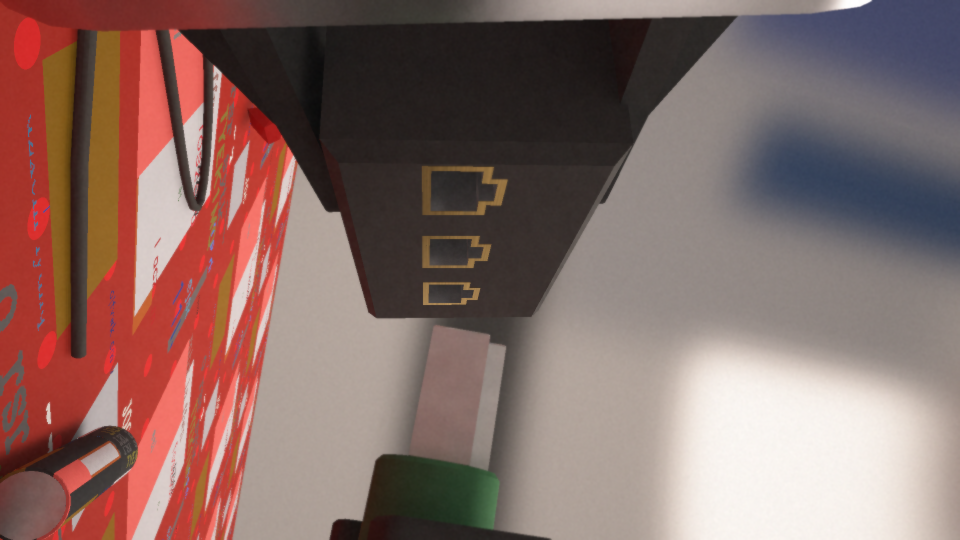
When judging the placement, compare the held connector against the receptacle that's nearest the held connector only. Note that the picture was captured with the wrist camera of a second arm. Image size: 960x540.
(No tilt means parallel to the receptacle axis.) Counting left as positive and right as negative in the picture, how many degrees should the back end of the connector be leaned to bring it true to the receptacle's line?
-11°
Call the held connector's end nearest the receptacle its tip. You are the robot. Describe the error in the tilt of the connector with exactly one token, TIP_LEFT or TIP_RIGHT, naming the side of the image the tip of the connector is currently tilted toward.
TIP_RIGHT
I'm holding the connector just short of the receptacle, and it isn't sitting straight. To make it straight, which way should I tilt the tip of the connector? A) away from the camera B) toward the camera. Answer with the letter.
B
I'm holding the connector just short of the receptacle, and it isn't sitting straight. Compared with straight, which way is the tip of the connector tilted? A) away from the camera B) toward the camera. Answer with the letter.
A
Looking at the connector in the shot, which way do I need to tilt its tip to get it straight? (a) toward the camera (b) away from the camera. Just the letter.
a
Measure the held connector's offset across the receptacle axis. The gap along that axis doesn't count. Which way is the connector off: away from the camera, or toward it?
toward
